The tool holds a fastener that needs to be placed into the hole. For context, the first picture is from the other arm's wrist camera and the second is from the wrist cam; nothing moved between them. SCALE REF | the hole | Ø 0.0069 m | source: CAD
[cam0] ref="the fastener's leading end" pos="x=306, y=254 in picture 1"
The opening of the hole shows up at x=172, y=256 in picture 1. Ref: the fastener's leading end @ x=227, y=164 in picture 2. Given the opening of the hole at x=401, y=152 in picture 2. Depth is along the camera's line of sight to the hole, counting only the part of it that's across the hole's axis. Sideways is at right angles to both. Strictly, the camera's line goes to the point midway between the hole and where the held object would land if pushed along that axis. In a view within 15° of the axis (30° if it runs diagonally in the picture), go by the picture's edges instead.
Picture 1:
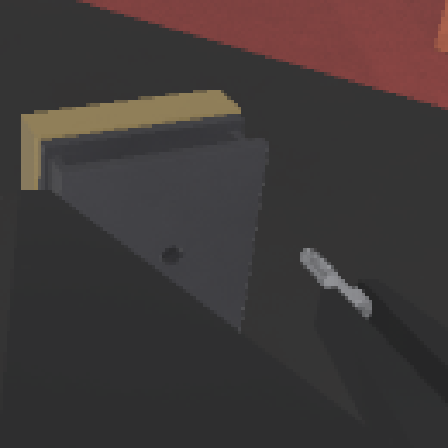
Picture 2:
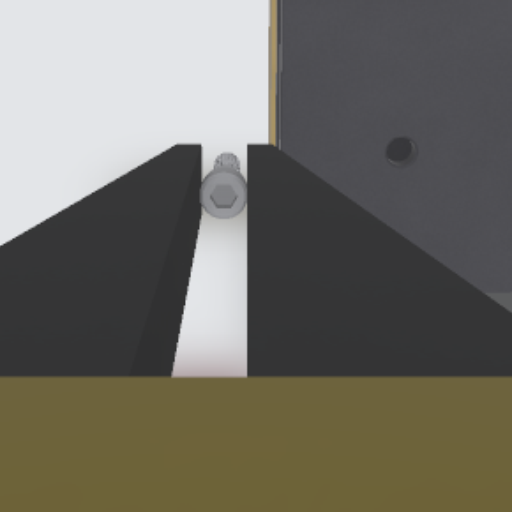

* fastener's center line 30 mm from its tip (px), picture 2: x=223, y=196
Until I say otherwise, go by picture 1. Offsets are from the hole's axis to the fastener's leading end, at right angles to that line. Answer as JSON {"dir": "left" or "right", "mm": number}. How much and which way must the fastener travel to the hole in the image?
{"dir": "left", "mm": 33}
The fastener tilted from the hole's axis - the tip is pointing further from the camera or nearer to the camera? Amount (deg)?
nearer, 2°
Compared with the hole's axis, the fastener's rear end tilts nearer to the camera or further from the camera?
further
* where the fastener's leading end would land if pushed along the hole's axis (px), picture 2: x=227, y=153
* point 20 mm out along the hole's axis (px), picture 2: x=419, y=172
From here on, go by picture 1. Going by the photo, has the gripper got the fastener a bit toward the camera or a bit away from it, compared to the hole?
A bit away from the camera, 26 mm.
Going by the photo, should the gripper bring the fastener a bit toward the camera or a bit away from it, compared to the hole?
A bit toward the camera, 26 mm.
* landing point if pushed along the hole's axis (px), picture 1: x=289, y=235
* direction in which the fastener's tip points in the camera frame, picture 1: [-0.32, -0.54, 0.78]
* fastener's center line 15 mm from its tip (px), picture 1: x=332, y=282
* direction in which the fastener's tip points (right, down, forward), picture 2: [0.00, -0.20, 0.98]
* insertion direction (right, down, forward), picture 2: [-0.02, -0.23, 0.97]
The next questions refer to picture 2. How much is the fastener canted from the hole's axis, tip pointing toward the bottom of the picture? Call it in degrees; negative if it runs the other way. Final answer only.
2
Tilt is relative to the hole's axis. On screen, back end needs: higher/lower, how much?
Lower, 2°
